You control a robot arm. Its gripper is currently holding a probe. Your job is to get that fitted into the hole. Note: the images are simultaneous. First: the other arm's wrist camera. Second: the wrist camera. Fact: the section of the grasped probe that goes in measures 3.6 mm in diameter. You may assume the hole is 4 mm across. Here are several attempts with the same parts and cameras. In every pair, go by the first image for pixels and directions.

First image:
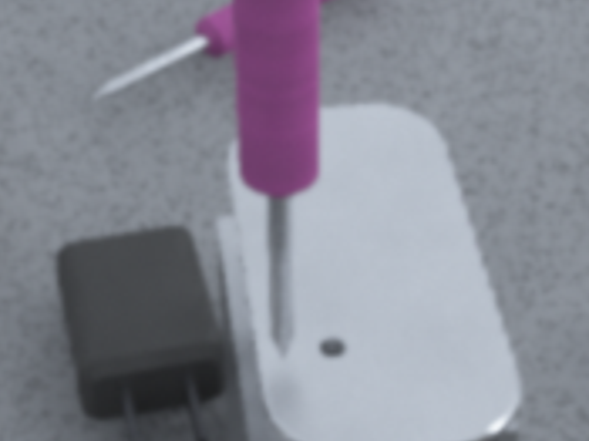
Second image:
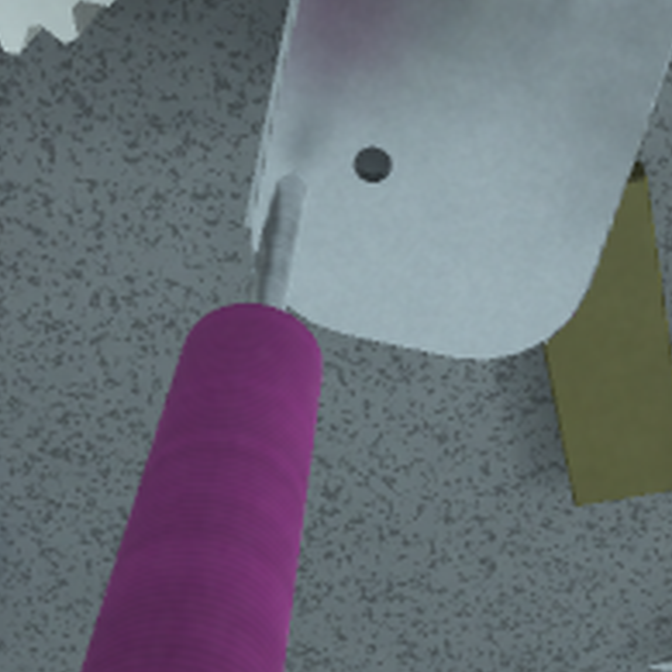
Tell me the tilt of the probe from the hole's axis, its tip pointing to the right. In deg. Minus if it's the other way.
0
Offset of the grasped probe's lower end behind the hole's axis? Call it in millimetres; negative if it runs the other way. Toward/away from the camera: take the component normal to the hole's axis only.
-3
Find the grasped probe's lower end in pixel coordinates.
(282, 358)
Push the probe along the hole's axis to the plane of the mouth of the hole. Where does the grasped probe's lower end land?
(283, 363)

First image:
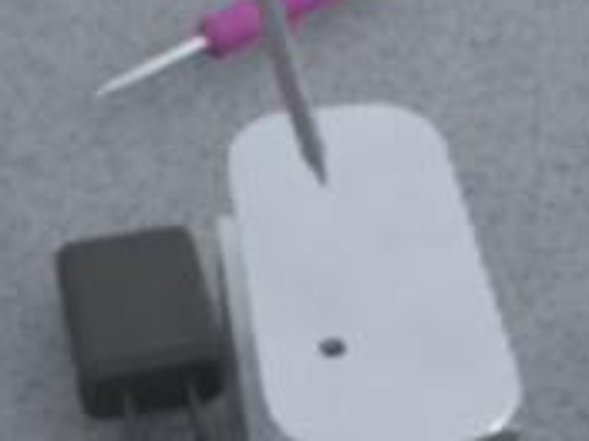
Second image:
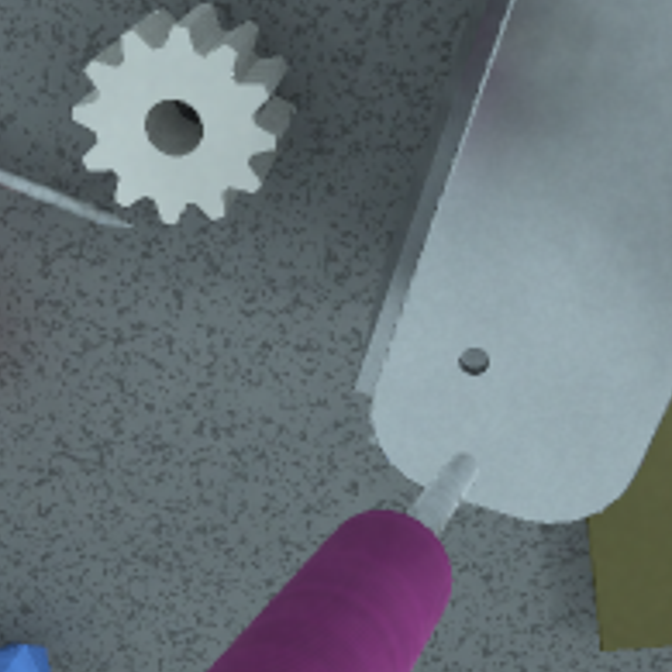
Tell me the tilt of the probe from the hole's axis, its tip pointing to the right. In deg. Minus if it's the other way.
15
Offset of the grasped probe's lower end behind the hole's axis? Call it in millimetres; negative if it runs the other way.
3
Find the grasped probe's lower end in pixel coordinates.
(325, 186)
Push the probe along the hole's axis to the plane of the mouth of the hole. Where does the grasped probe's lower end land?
(325, 335)

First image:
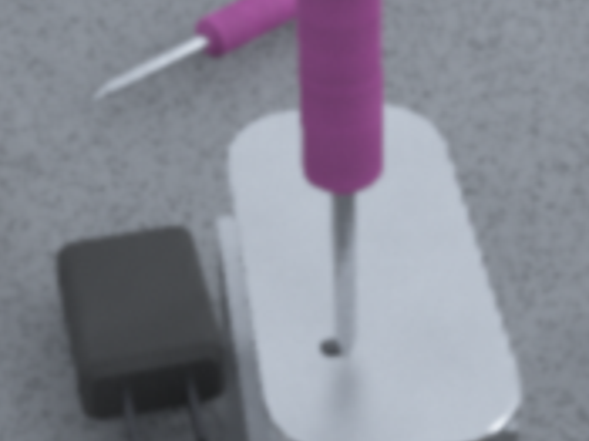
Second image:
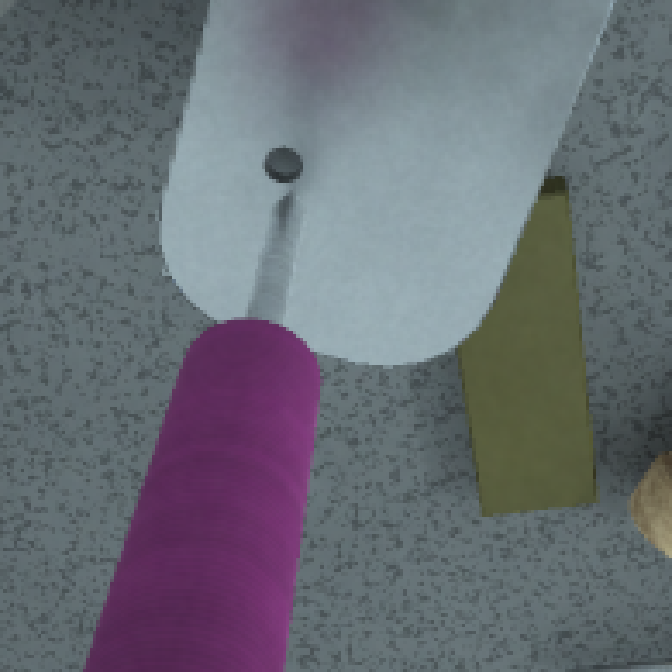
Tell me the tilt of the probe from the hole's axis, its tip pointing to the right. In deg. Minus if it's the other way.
1
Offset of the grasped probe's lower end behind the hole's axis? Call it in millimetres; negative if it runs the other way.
-2
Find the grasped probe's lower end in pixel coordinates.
(346, 358)
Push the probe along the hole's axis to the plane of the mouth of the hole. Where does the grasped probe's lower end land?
(346, 359)

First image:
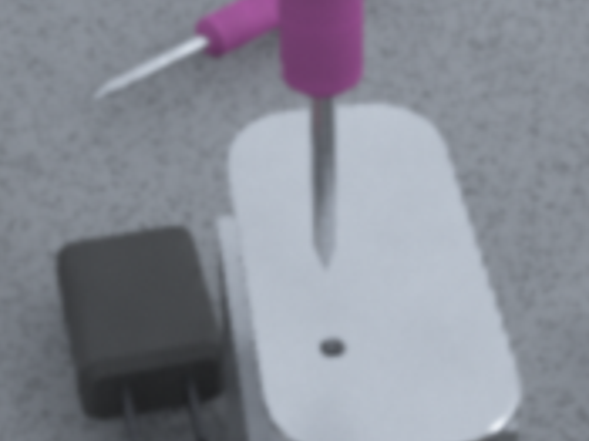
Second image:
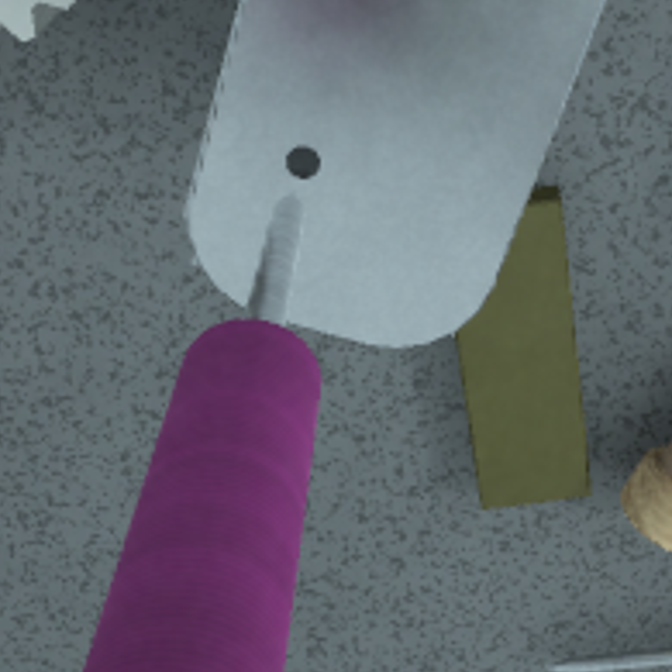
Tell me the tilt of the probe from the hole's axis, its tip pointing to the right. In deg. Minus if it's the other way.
1
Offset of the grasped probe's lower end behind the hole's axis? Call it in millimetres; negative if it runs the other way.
2
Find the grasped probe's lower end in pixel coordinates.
(325, 269)
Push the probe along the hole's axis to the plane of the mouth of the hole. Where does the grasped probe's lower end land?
(326, 339)

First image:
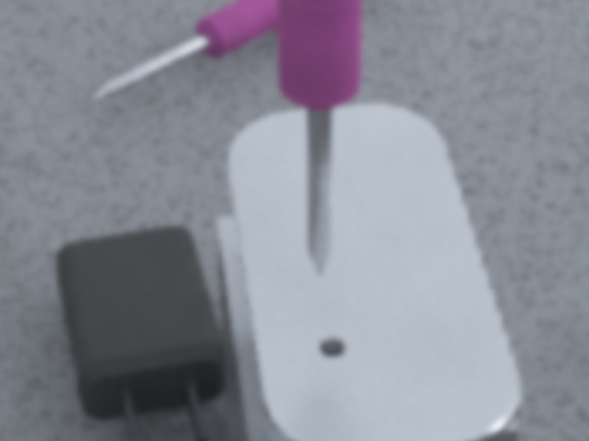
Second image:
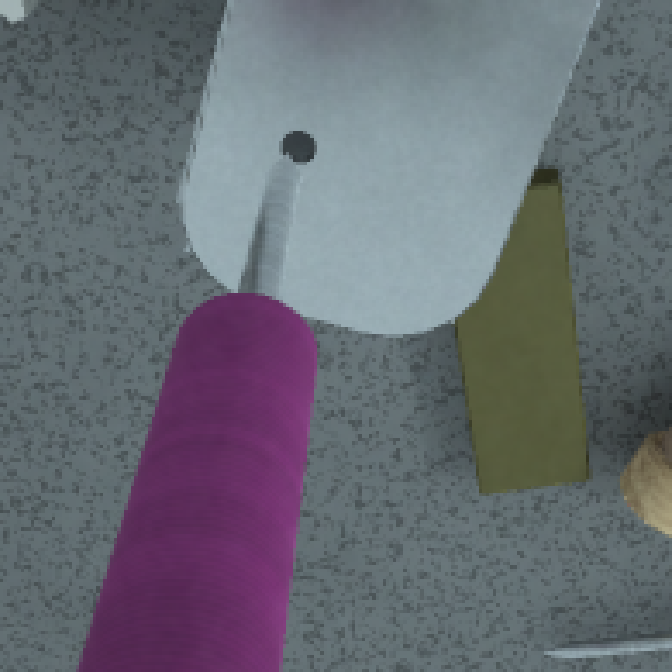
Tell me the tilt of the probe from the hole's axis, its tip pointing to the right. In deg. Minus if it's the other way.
0
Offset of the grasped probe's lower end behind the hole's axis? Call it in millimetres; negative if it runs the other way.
3
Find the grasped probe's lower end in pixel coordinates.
(319, 274)
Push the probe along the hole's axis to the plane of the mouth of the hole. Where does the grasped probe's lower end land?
(320, 332)
